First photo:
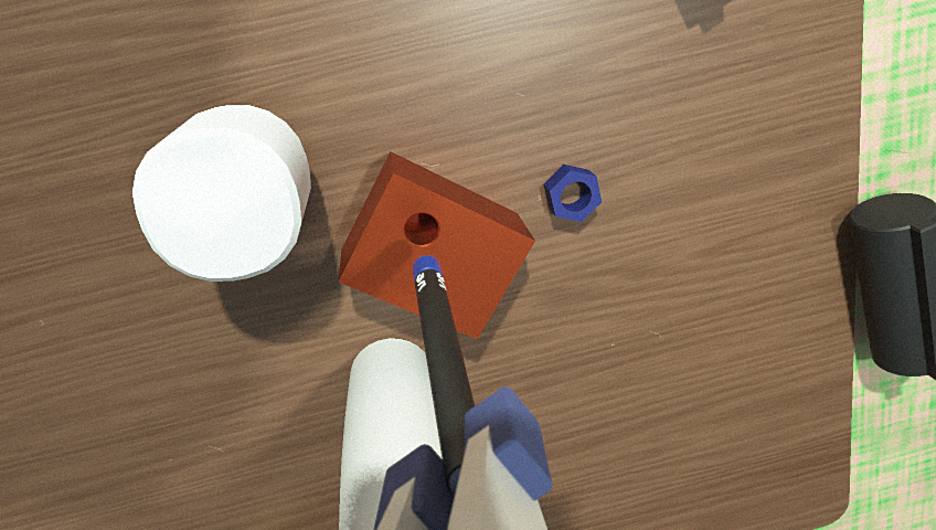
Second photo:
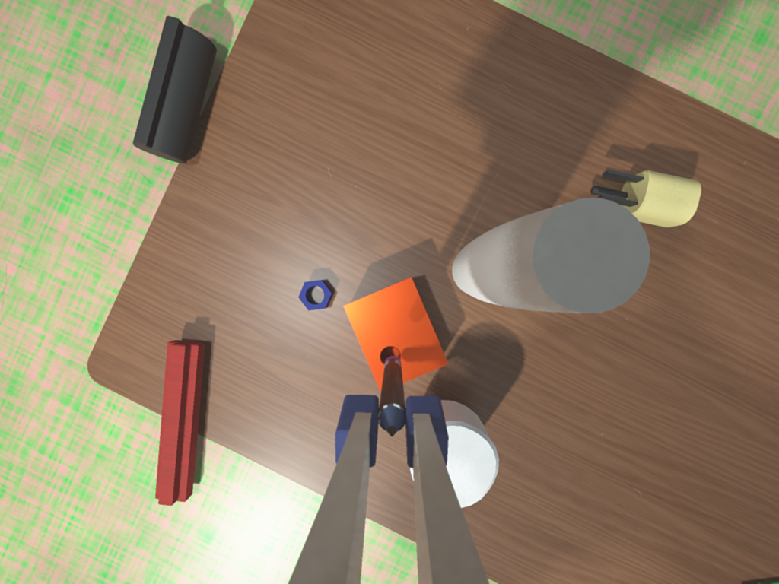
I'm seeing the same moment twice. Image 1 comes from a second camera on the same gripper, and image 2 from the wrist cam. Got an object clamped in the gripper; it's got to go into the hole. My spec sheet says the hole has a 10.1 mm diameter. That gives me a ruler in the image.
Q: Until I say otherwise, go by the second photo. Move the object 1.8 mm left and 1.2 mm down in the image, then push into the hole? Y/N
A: Yes. It's already straight, so go ahead.
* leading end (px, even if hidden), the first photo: (426, 266)
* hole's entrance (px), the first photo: (421, 229)
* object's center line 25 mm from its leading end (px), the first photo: (435, 313)
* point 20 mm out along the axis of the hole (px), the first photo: (427, 255)
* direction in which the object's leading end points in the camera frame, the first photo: [-0.13, -0.41, 0.90]
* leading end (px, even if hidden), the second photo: (392, 363)
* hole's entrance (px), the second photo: (390, 356)
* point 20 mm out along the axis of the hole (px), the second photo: (389, 364)
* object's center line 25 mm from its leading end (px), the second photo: (392, 375)
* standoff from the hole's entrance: 22.8 mm
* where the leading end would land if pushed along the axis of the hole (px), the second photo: (393, 354)
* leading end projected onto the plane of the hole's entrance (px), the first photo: (419, 236)
